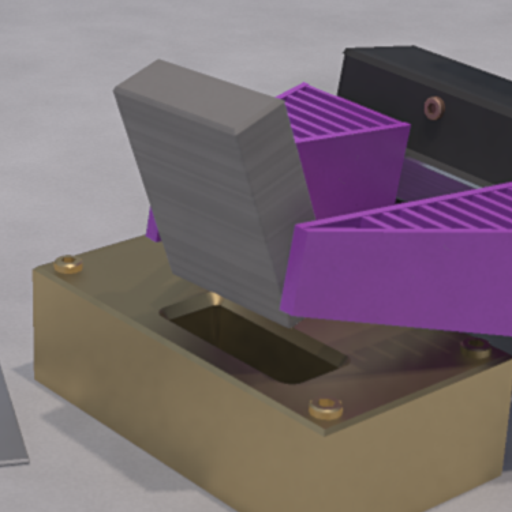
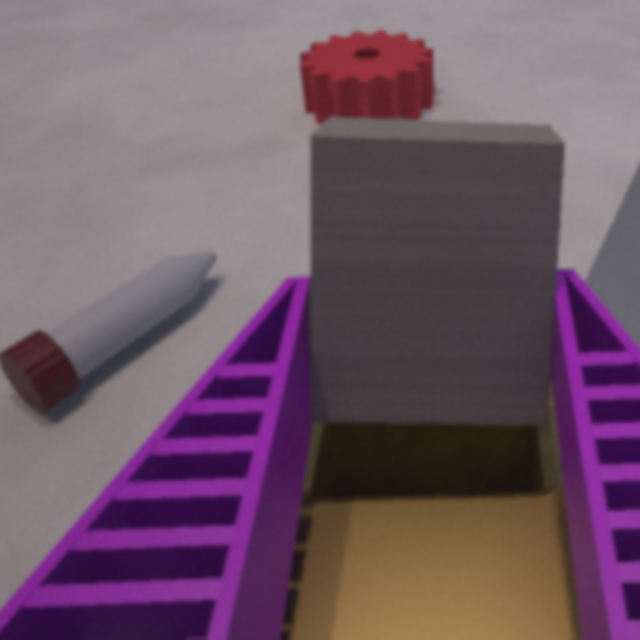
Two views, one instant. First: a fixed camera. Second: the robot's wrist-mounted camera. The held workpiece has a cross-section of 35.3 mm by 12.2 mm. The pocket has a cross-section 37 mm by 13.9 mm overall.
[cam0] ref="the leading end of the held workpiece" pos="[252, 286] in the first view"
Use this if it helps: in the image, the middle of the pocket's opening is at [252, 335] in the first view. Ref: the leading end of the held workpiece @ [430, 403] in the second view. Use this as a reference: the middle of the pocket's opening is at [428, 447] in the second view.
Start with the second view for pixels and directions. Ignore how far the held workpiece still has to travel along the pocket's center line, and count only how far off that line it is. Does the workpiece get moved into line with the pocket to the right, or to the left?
left
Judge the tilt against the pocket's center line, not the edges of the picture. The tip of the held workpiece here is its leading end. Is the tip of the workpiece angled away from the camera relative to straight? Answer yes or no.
no
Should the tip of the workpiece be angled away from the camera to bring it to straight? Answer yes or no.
yes
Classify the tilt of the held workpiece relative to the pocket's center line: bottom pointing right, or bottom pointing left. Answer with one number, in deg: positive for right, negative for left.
-4
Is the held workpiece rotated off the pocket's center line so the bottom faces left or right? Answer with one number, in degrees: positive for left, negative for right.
4
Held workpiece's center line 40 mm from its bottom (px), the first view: [200, 111]
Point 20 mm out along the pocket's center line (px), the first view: [256, 242]
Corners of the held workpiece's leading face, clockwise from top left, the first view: [177, 275], [216, 246], [332, 297], [291, 329]
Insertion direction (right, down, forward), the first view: [-0.02, 0.90, 0.43]
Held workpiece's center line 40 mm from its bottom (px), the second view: [438, 154]
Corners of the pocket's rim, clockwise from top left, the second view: [322, 414], [536, 409], [546, 484], [307, 490]
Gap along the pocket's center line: 10.5 mm
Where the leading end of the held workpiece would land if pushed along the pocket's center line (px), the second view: [432, 447]
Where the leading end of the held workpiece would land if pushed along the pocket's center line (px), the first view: [250, 334]
